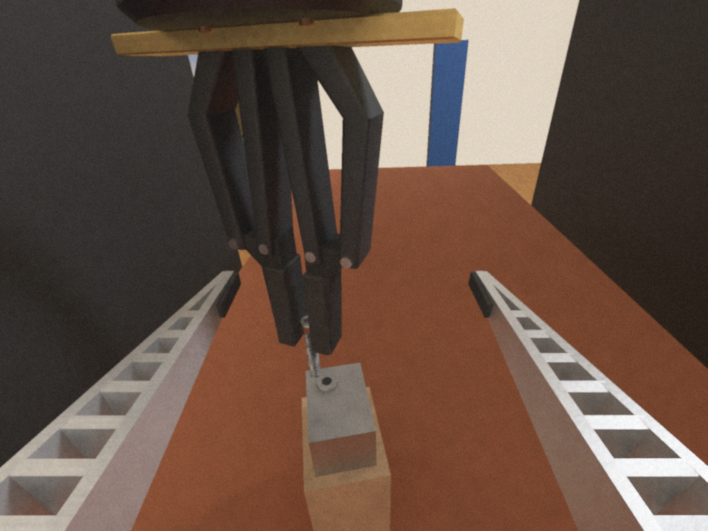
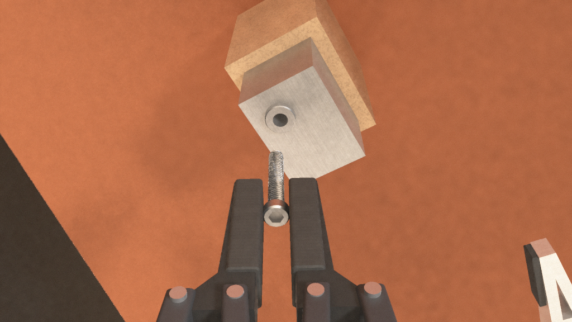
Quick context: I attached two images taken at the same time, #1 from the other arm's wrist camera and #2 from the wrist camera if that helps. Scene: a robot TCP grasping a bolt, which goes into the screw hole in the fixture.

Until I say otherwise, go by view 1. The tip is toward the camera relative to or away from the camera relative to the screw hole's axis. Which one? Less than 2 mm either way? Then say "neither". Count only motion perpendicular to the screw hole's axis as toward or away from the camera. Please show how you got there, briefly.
View 1: tip at [315, 374], screw hole at [326, 381]
View 2: tip at [276, 156], screw hole at [280, 120]
Let g be the gap along the axis, d the offset away from view 1's camera, and s the offset to the right in view 1
s ≈ -5.8 mm
In view 1 it looks 4.4 mm out along the axis: 0.66 g + 0.75 d + 0.02 s = 4.4
In view 2 it looks 14.3 mm out along the axis: 0.48 g - 0.72 d - 0.5 s = 14.3
Solving: g = 14.1 mm, d = -6.4 mm
Answer: Toward
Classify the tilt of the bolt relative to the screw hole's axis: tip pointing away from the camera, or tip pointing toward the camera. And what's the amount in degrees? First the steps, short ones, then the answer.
If it were straight, the bolt would be seen about 43° from end-on
It's seen about 42° from end-on
Its rear end leans 43 - 42 = 1° toward the camera, so its tip points away from the camera
Answer: Away, 1 deg
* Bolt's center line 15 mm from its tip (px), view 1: [312, 355]
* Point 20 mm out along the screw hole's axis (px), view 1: [323, 356]
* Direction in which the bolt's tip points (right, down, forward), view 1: [0.02, 0.85, 0.52]
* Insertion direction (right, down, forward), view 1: [0.05, 0.86, 0.51]
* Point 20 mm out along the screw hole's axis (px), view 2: [279, 145]
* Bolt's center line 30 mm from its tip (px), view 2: [276, 201]
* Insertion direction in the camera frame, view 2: [0.01, -0.54, 0.84]
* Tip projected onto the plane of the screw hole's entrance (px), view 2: [276, 138]
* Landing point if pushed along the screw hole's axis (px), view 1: [318, 391]
